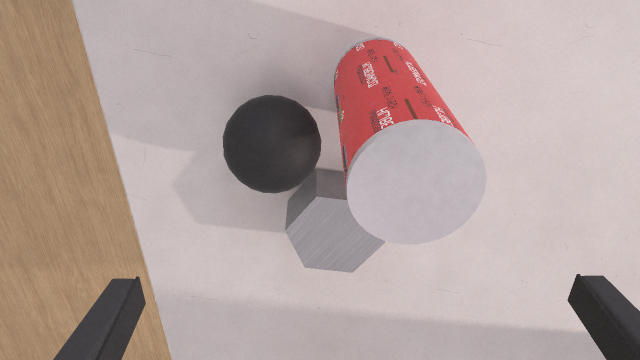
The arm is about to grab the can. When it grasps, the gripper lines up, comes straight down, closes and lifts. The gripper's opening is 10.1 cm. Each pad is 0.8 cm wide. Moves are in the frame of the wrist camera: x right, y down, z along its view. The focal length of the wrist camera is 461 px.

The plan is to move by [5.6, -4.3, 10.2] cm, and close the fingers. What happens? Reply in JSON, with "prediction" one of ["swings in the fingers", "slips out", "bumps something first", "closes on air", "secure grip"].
{"prediction": "bumps something first"}

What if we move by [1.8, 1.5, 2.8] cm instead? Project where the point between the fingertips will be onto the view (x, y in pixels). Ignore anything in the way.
[410, 318]

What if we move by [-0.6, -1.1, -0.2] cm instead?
[333, 240]

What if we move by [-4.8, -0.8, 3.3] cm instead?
[191, 236]

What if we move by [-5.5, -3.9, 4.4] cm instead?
[179, 140]

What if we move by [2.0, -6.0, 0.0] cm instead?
[443, 31]

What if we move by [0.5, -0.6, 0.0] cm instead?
[380, 263]

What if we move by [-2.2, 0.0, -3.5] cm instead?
[239, 340]
